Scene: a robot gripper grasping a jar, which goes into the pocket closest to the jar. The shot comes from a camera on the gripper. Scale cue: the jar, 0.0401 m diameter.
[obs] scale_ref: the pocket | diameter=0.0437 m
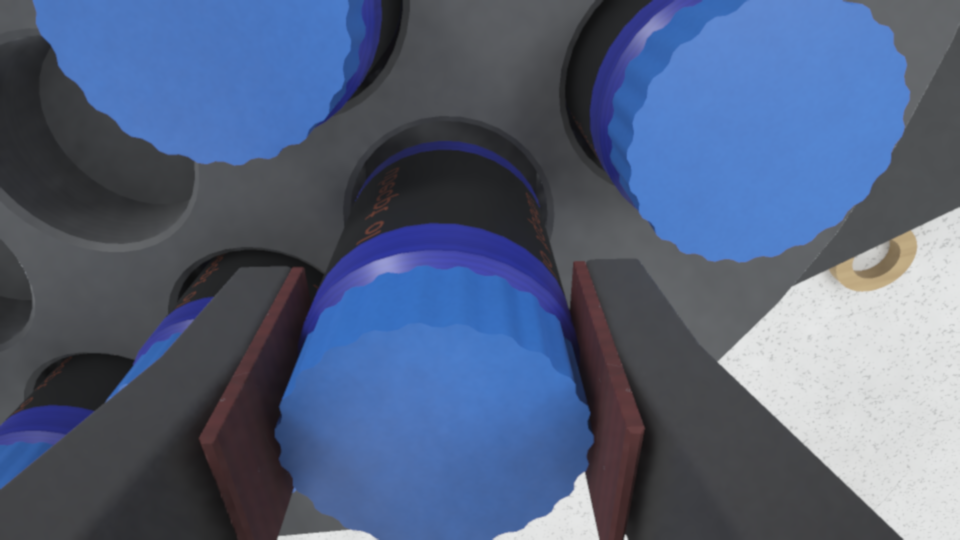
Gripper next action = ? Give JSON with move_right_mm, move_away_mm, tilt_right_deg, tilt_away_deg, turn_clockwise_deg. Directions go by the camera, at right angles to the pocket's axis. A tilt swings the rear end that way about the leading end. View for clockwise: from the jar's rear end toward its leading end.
{"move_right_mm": 0.1, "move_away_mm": 0.0, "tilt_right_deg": 0, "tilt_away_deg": 0, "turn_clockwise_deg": 0}
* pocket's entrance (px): [449, 221]
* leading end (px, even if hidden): [448, 229]
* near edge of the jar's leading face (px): [452, 148]
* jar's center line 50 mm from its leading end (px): [439, 391]
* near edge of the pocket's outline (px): [455, 123]
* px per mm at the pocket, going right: 4.5
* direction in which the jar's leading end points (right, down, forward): [-0.02, -0.51, 0.86]
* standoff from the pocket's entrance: 4.0 mm
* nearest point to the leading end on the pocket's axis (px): [448, 229]
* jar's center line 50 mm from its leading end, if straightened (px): [438, 390]
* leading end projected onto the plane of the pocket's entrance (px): [448, 221]
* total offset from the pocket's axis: 0.1 mm
